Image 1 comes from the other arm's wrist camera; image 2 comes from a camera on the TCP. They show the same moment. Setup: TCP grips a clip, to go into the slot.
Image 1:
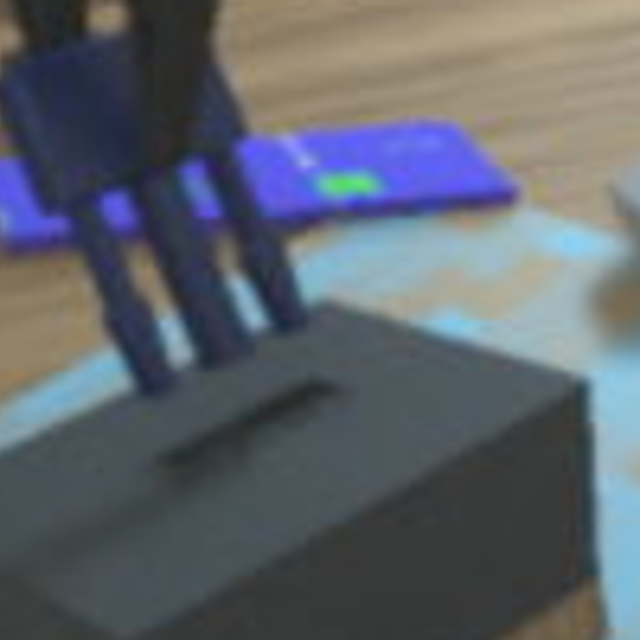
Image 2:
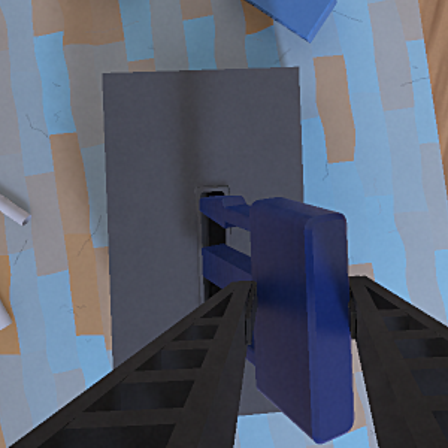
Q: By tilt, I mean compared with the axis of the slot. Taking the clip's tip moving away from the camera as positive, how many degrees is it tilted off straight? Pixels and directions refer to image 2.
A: 5°

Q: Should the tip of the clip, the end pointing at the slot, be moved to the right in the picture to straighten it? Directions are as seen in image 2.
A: Yes

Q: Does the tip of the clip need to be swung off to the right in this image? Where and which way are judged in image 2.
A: Yes.

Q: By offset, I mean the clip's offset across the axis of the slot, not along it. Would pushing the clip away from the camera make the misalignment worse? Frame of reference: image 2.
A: No

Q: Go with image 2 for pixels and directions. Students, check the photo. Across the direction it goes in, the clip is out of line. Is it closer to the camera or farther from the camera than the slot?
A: Closer

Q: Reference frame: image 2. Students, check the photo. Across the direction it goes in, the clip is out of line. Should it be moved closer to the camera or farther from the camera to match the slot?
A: Farther
